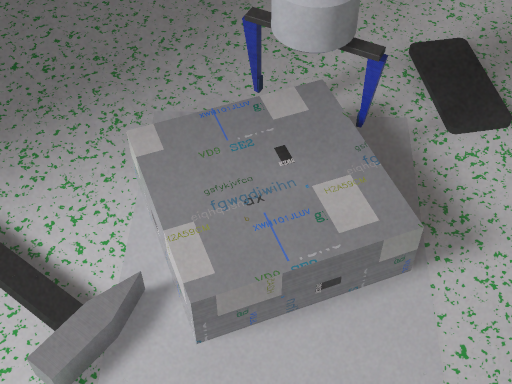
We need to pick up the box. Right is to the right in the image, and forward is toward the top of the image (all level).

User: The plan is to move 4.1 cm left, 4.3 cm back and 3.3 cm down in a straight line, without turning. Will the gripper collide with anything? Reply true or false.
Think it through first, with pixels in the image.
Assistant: Path of the gripper's tip: [308, 107] to [265, 163]
Height above the table: 3.8 cm to 0.5 cm
After 1.6 cm, a finger hits the box at [347, 127].
Answer: true
